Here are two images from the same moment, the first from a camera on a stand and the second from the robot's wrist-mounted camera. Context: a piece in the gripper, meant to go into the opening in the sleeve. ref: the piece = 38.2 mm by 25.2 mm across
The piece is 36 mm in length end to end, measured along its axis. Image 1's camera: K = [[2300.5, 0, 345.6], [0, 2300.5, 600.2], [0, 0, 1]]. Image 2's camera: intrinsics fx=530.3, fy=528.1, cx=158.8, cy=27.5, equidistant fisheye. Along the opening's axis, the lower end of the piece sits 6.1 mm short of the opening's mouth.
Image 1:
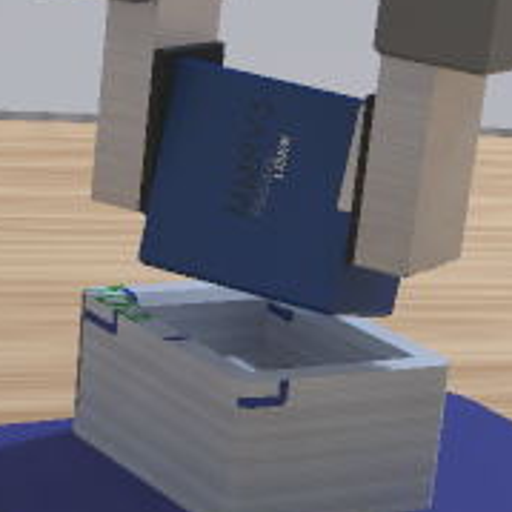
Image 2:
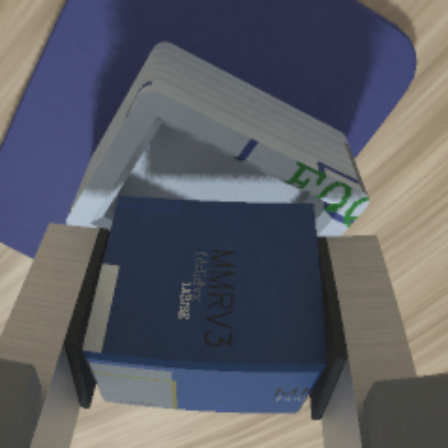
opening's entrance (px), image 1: (262, 325)
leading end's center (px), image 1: (265, 291)
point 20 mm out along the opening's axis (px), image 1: (273, 213)
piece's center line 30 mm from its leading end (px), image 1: (302, 120)
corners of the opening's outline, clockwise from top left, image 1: (129, 296), (269, 287), (400, 354), (254, 367)
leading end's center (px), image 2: (214, 235)
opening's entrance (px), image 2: (214, 218)
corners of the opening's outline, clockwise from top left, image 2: (160, 128), (331, 209), (258, 288), (101, 221)
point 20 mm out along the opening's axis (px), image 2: (212, 283)
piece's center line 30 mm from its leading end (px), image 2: (204, 364)
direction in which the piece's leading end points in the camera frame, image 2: [0.12, -0.52, 0.84]
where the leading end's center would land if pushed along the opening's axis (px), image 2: (214, 217)
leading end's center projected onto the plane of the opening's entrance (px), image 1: (261, 325)
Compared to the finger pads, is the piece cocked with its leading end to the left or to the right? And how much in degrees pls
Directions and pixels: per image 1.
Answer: left, 1 degree
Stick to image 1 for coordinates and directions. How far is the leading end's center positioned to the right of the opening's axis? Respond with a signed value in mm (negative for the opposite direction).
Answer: -0.1
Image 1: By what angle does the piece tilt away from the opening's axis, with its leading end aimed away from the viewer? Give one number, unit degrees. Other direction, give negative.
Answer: -10
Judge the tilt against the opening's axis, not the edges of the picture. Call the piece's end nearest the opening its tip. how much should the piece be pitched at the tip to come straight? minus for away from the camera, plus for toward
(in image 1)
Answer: -10°
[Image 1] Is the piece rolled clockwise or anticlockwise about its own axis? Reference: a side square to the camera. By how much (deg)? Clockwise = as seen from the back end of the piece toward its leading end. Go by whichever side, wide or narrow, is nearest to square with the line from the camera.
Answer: clockwise, 27 degrees
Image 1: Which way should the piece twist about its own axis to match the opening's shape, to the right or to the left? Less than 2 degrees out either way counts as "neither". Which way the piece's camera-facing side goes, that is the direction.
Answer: left
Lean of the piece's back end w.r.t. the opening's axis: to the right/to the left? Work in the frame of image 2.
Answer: left
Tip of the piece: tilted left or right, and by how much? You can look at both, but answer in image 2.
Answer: Right by 2°
